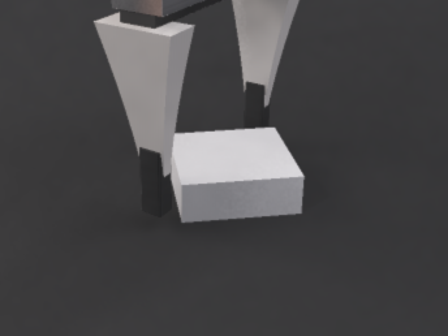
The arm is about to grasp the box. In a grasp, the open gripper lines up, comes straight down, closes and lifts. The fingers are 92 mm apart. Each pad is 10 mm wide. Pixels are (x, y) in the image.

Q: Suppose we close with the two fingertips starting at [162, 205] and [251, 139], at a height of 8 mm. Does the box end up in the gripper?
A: No.
